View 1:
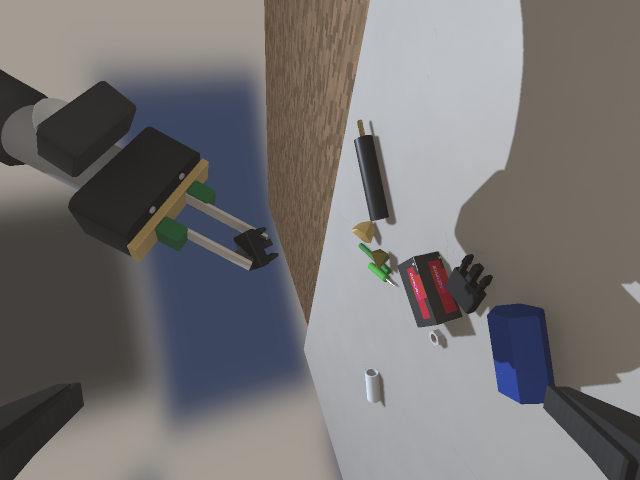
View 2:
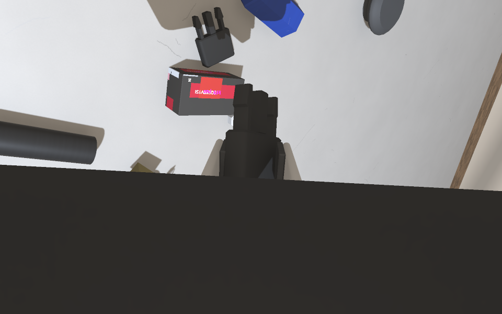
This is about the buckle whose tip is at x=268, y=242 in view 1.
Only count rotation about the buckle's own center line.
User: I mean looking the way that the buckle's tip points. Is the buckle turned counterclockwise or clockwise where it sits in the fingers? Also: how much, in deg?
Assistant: 30° counterclockwise
